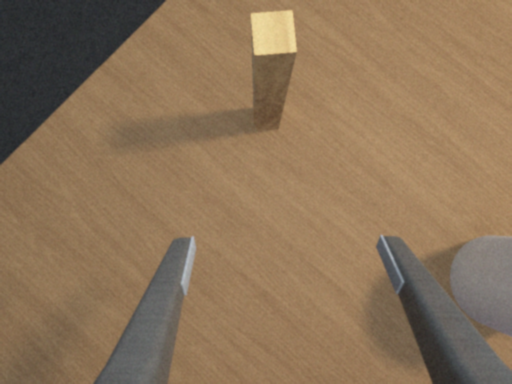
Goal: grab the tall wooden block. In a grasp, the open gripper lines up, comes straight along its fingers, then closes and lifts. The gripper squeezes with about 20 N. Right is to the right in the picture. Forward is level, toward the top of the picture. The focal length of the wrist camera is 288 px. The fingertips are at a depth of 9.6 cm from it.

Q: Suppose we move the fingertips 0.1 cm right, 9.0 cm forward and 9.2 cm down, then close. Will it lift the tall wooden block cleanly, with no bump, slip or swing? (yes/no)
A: no
